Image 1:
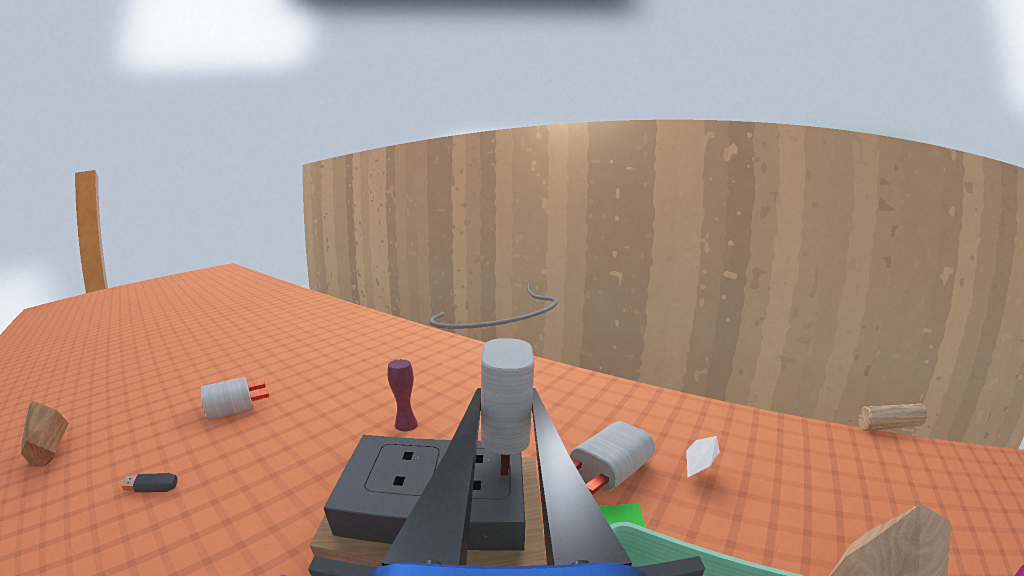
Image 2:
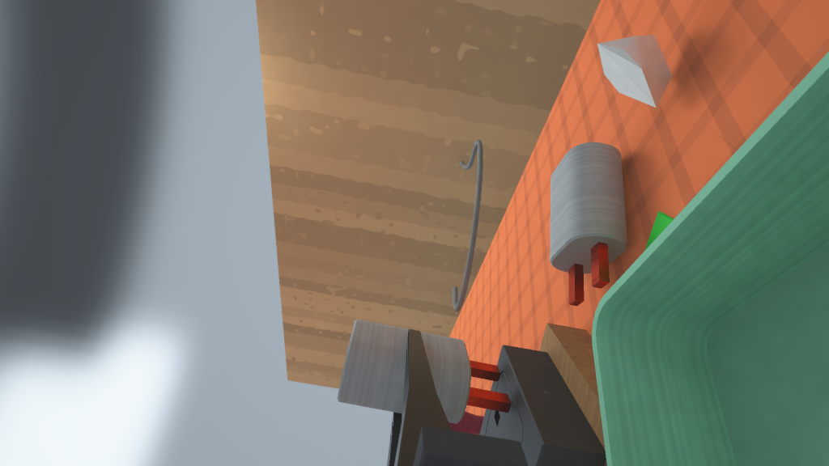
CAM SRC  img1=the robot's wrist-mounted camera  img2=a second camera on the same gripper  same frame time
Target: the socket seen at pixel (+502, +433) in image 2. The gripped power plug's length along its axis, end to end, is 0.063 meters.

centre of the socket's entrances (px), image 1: (477, 471)
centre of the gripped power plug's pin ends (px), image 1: (504, 459)
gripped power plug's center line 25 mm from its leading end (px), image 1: (505, 421)
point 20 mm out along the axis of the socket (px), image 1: (475, 440)
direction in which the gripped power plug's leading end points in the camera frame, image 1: [-0.03, 0.97, 0.23]
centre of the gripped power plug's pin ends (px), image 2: (503, 387)
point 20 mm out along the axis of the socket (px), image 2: (451, 425)
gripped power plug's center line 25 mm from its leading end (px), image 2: (442, 376)
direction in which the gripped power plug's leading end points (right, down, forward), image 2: [0.98, 0.21, 0.06]
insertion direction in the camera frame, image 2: [0.98, 0.18, 0.06]
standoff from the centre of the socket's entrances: 1.1 mm
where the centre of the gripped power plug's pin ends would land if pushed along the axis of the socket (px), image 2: (505, 388)
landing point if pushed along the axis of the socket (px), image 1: (504, 461)
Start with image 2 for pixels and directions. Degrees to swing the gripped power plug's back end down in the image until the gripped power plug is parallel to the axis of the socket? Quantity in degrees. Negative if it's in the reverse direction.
1.2
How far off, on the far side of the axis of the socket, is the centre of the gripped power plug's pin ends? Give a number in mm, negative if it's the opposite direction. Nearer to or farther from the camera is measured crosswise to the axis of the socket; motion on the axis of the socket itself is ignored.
0.6
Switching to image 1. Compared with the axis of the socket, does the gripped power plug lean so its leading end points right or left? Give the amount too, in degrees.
left, 1.4 deg
